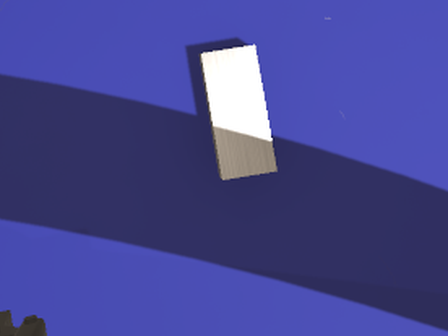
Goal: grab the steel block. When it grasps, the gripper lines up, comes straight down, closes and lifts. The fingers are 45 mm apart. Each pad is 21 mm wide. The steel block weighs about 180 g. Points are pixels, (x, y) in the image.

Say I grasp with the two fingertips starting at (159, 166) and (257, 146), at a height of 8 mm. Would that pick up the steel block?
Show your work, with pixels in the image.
Way in: a finger hits the steel block at (255, 124).
Answer: No
